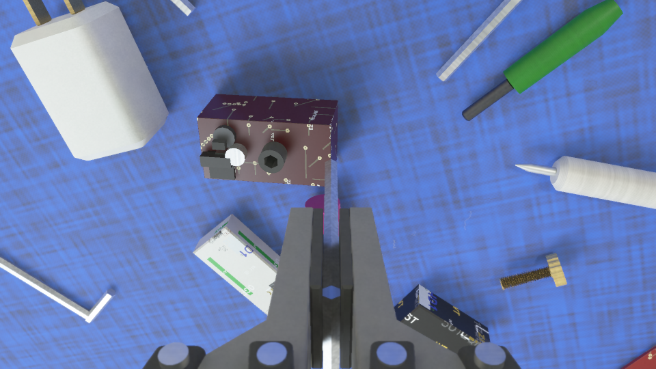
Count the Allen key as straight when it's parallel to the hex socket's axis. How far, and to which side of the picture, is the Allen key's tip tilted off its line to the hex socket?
6.4° to the left
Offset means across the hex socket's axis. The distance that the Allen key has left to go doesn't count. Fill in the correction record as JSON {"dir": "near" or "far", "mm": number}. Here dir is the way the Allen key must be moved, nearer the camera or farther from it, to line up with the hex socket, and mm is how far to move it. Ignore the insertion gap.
{"dir": "far", "mm": 8.1}
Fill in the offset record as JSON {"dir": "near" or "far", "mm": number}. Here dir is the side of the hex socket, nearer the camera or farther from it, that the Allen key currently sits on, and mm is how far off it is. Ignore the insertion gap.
{"dir": "near", "mm": 8.1}
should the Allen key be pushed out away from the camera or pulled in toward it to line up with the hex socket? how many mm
pushed out away from the camera, 8.1 mm
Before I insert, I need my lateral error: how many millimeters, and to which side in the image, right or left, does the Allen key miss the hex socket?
17.7 mm, right
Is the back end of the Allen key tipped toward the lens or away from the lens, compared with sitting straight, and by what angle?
Toward the lens, 2.7°
